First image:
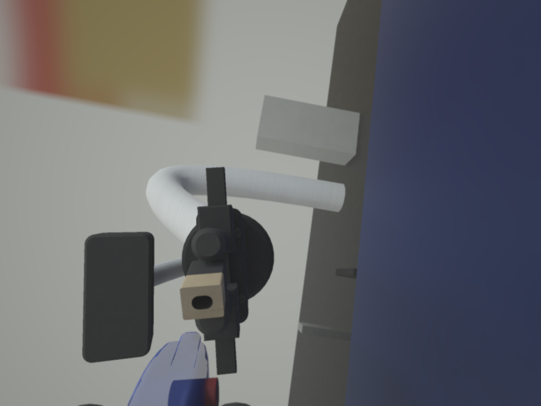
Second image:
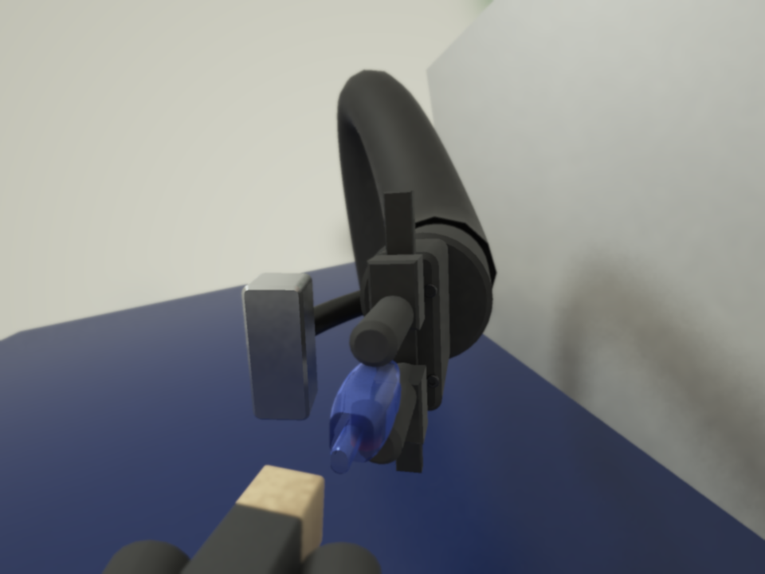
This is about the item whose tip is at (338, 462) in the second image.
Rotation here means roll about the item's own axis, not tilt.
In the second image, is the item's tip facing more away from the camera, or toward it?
Toward

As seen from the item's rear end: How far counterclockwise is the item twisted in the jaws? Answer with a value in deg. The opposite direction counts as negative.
5
